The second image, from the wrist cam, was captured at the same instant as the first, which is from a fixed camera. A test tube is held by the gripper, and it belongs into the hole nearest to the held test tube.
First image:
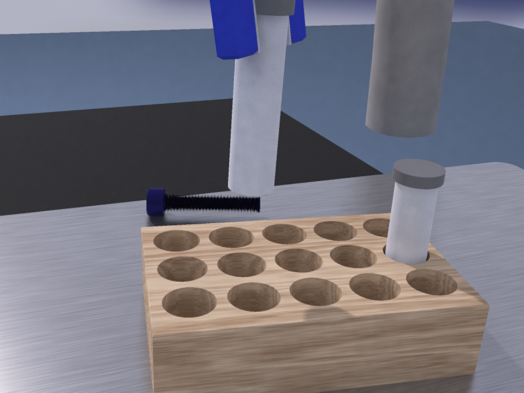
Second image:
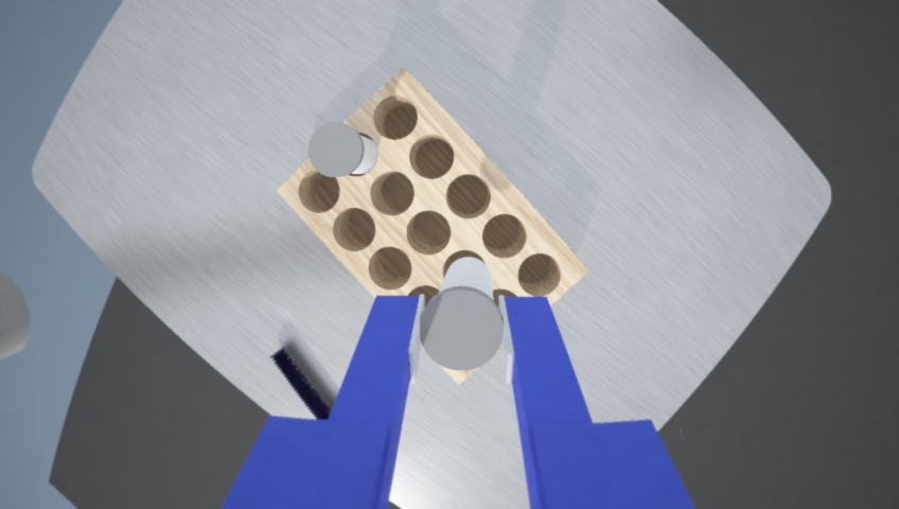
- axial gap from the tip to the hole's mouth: 38.9 mm
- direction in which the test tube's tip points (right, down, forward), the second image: [0.05, -0.12, 0.99]
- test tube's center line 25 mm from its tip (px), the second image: [466, 291]
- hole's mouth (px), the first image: [241, 264]
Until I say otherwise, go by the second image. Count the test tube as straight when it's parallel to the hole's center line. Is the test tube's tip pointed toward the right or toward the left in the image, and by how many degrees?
Toward the right, 2°
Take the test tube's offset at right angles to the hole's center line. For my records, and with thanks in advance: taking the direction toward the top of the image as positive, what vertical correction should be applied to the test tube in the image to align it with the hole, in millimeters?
-3.9 mm
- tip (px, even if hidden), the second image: [468, 279]
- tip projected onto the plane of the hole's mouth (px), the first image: [247, 268]
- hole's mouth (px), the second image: [464, 271]
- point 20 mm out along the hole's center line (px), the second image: [465, 279]
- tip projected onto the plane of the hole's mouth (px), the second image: [467, 264]
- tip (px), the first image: [250, 189]
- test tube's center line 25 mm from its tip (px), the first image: [254, 133]
